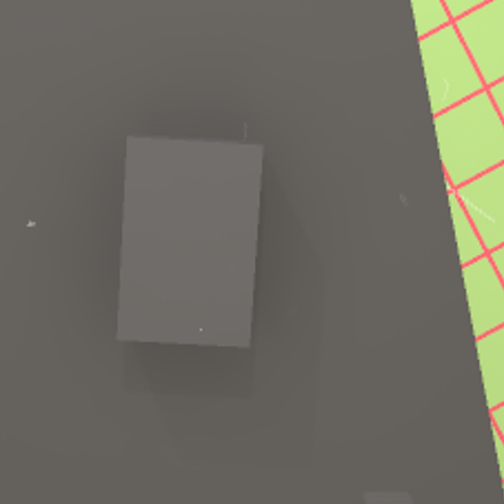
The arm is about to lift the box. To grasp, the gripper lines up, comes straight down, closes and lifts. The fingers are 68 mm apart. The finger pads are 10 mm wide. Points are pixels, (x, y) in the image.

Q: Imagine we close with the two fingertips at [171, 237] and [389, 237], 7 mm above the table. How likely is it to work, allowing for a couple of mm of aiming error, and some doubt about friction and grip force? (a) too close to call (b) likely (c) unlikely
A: c
